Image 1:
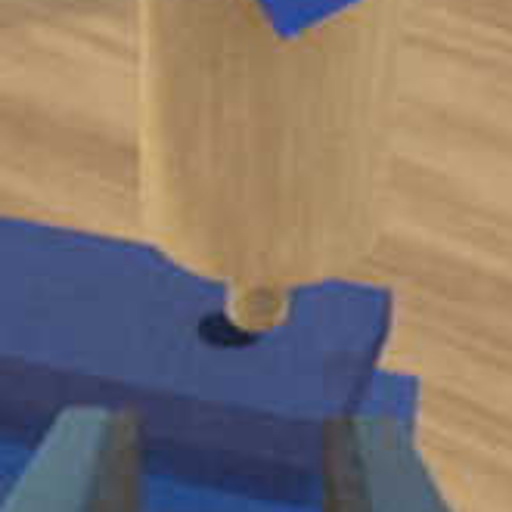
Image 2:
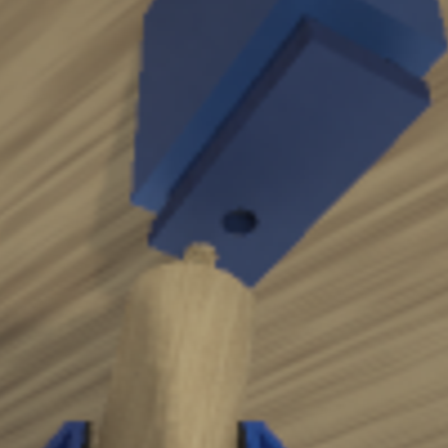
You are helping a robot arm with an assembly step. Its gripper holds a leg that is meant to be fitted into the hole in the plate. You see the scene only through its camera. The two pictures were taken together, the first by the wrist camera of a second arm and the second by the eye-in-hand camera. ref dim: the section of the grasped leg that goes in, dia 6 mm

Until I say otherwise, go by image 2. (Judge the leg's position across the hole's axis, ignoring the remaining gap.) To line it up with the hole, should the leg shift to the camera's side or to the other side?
the camera's side
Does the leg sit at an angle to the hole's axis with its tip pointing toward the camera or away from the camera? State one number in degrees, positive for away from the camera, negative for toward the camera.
1
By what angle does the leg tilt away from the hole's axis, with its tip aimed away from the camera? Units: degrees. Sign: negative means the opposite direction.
1
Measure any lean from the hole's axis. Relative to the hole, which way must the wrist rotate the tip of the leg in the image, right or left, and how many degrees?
Left, 7 degrees
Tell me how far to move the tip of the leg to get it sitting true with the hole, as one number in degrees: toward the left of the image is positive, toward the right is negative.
7°
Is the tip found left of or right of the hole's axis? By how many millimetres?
Left, 7.2 mm
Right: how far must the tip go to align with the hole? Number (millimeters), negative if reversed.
7.2
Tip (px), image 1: (256, 312)
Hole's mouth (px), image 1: (230, 328)
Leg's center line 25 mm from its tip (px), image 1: (268, 102)
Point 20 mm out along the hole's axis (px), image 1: (232, 160)
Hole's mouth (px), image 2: (239, 223)
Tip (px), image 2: (201, 253)
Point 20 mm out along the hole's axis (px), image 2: (241, 304)
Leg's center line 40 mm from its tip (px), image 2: (170, 432)
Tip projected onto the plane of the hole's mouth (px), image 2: (201, 226)
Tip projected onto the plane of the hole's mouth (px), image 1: (255, 368)
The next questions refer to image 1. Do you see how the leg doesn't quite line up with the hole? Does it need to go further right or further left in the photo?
It needs to go further left.
